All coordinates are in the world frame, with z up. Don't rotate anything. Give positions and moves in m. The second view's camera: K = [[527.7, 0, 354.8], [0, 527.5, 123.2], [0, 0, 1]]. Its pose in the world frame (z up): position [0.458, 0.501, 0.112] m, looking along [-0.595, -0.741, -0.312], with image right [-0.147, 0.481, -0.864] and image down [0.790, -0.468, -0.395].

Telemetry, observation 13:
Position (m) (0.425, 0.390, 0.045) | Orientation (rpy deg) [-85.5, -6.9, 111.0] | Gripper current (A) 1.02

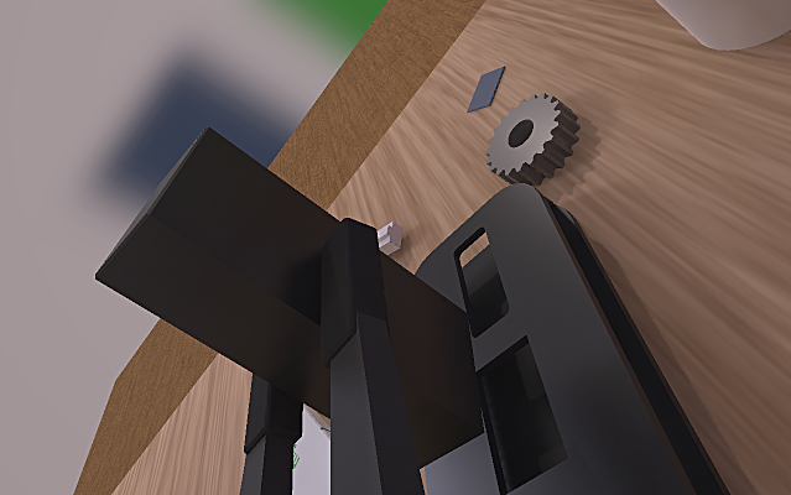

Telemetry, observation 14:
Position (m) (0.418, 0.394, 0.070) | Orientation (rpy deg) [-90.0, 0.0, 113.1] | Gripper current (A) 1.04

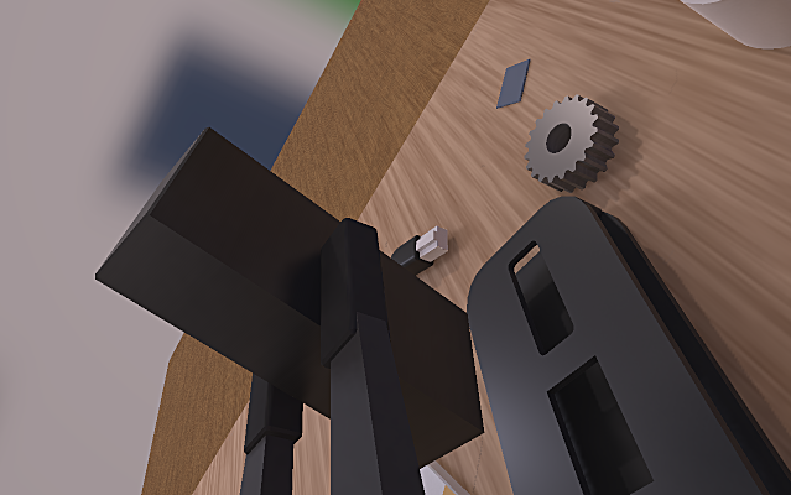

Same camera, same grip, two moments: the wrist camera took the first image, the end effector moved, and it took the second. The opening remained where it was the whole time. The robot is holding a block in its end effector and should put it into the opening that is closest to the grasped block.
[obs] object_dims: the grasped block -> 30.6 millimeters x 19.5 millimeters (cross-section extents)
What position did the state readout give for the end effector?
(0.418, 0.394, 0.070)
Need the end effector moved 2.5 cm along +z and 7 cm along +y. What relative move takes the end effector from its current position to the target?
(0.000, 0.070, 0.025)
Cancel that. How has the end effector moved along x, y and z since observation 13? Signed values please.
(-0.007, 0.004, 0.025)
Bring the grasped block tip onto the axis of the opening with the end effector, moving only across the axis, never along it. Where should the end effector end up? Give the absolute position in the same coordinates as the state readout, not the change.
(0.418, 0.394, 0.070)
